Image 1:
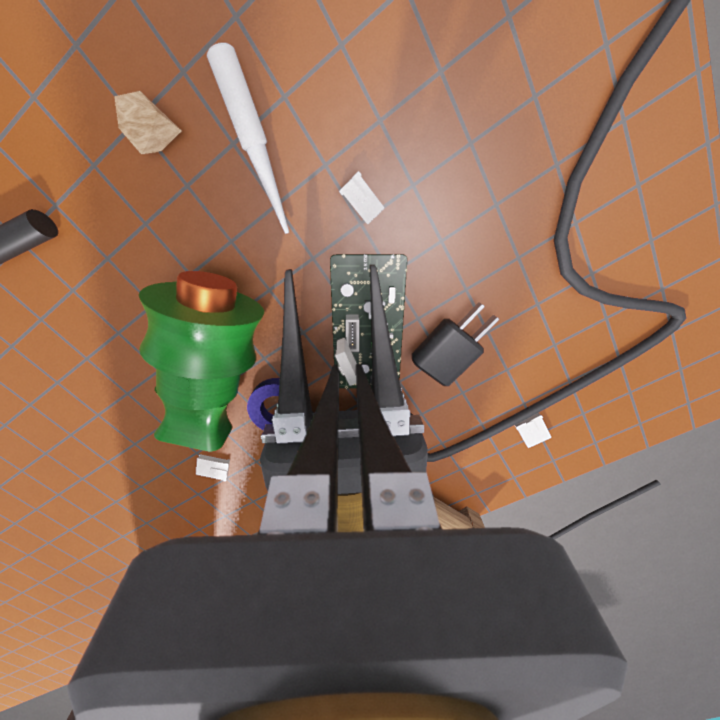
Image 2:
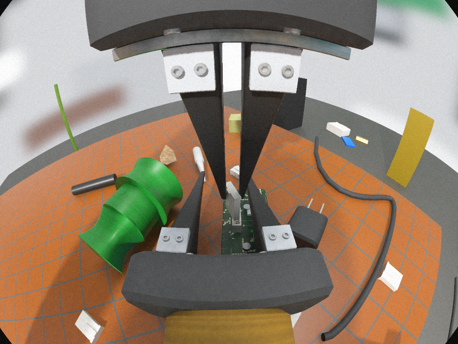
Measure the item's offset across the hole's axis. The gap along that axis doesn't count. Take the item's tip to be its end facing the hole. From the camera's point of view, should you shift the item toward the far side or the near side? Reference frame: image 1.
The near side
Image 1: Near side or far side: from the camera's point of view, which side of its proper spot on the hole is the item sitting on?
Far side
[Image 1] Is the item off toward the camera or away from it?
away
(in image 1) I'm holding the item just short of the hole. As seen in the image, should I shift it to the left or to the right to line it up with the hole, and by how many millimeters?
To the right, 3 mm
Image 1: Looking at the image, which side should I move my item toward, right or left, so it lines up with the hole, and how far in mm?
Right, 3 mm
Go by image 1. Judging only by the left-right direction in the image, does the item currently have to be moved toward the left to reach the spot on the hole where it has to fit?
No
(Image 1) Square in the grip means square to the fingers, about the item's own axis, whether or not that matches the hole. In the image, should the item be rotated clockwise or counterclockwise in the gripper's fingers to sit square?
clockwise
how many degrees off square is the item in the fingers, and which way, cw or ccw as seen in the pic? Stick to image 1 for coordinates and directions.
22° ccw
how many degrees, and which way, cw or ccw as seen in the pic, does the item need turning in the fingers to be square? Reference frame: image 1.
22° cw
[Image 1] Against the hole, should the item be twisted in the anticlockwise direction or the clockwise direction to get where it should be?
clockwise
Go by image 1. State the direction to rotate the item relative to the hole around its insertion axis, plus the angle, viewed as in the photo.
clockwise, 22°
